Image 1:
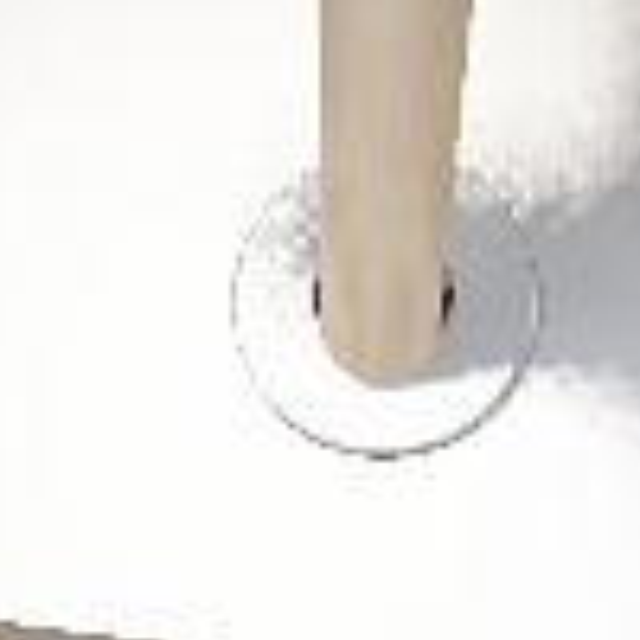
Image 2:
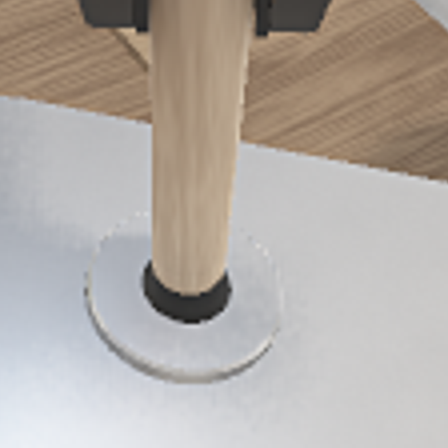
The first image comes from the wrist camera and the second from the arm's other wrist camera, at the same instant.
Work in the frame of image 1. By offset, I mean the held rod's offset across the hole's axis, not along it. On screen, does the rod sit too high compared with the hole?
No
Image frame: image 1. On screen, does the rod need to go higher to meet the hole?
Yes
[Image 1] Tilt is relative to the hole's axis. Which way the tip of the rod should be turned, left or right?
It should be turned to the right.
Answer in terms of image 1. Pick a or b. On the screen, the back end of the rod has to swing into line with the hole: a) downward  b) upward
a
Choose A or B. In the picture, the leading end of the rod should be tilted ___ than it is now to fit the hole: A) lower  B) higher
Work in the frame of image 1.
B
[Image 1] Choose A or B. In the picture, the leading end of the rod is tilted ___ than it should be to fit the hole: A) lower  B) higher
A
